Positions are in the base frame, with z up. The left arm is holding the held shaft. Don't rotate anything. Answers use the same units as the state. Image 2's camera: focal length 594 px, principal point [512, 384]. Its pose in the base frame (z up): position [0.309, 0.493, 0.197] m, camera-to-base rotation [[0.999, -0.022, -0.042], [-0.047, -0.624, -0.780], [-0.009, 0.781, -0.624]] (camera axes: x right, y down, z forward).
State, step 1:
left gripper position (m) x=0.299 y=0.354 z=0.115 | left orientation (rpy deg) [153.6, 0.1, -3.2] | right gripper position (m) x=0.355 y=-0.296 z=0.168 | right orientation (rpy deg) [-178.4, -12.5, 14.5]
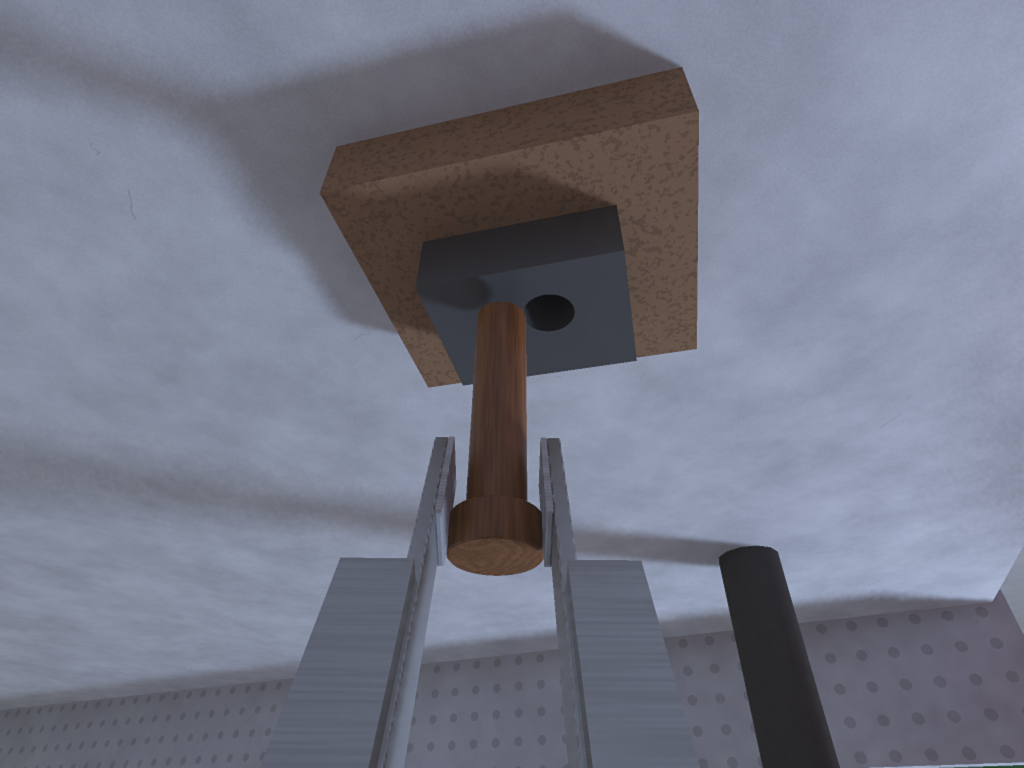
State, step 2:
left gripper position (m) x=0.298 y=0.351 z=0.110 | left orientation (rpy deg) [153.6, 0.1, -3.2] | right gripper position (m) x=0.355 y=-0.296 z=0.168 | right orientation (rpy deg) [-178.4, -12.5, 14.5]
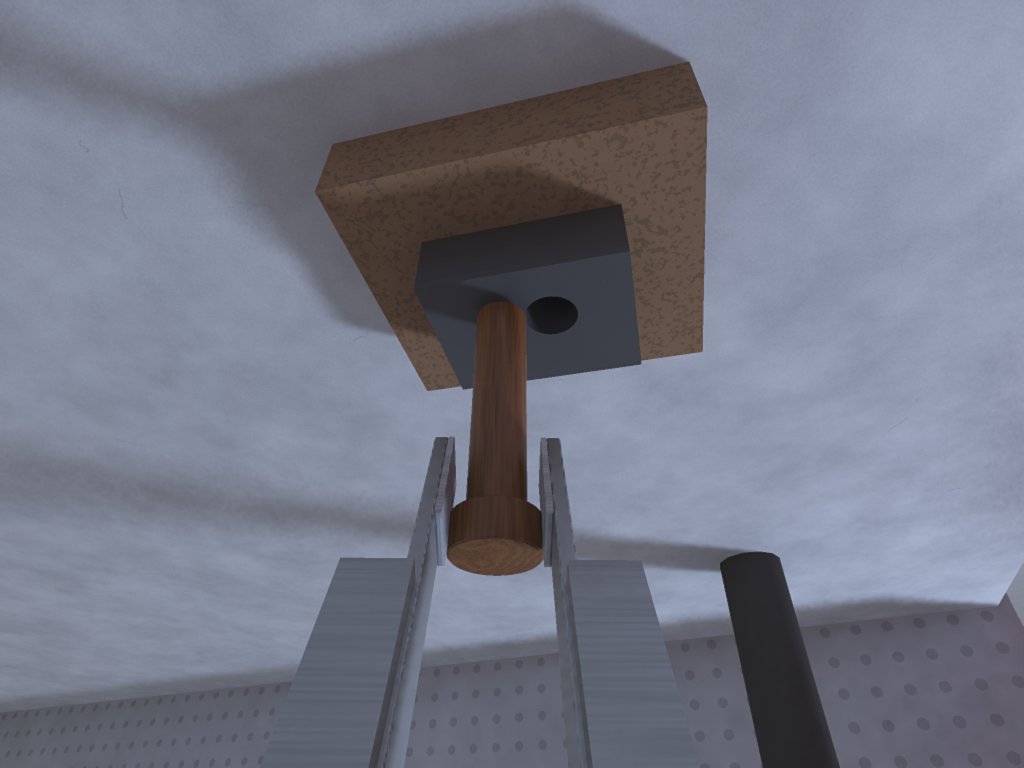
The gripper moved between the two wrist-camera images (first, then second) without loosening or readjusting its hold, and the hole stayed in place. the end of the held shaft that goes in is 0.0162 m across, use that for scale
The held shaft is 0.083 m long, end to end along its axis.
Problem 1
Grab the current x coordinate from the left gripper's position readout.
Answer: 0.298 m
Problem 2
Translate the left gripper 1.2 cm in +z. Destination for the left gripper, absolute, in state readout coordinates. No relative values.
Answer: x=0.298 y=0.351 z=0.122
